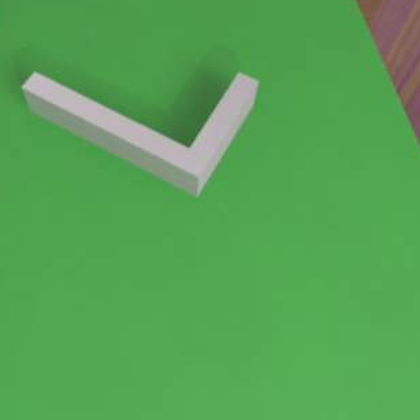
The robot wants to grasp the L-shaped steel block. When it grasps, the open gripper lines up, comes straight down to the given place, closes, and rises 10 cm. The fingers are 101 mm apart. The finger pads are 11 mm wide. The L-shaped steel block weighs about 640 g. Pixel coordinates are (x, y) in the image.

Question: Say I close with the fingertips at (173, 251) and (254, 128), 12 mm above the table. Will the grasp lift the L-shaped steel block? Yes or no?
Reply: No
